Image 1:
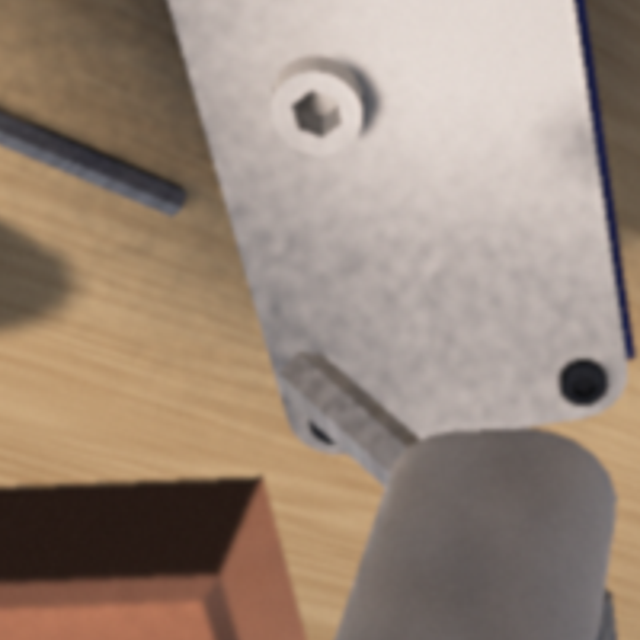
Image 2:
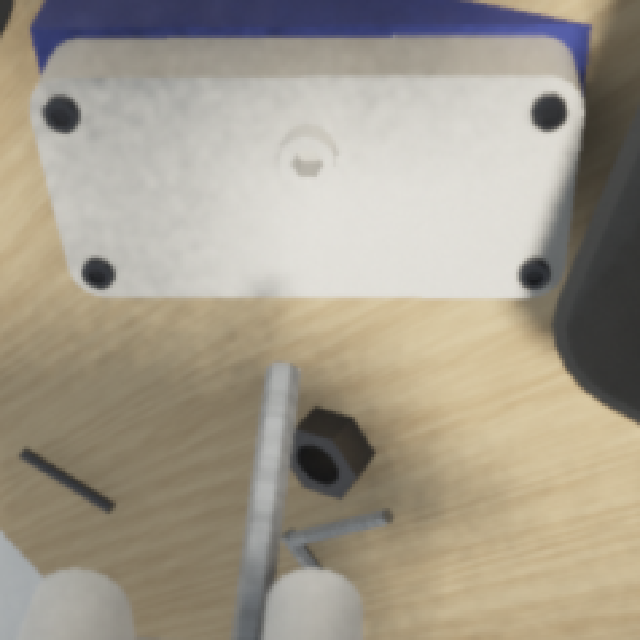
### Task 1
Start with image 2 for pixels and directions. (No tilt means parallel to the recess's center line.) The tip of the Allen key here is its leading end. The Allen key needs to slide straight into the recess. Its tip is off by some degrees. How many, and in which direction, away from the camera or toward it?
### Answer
30 degrees, toward the camera.
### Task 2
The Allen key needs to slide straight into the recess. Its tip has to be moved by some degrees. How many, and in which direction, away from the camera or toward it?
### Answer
30 degrees, away from the camera.
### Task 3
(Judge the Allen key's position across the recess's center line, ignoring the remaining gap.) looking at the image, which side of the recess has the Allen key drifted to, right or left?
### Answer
right
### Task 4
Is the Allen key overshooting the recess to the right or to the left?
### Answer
right
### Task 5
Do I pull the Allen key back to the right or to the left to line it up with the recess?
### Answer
left
